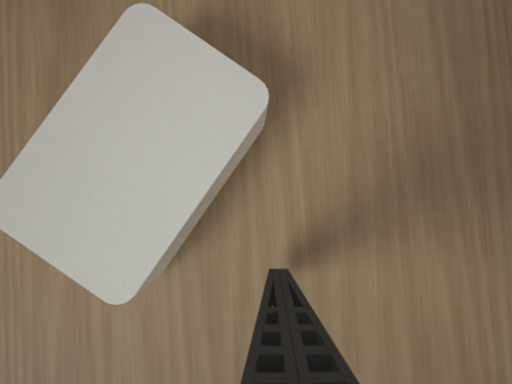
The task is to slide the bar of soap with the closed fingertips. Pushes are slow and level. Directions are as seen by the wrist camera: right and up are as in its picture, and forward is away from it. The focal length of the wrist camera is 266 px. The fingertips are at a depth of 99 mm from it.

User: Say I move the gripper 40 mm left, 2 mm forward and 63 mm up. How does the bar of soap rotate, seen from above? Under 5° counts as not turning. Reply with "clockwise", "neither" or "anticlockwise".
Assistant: anticlockwise

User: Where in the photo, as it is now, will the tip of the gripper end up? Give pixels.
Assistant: (171, 112)

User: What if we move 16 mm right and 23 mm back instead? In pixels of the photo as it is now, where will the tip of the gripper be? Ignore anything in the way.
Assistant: (339, 306)

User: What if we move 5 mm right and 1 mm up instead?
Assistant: (292, 278)
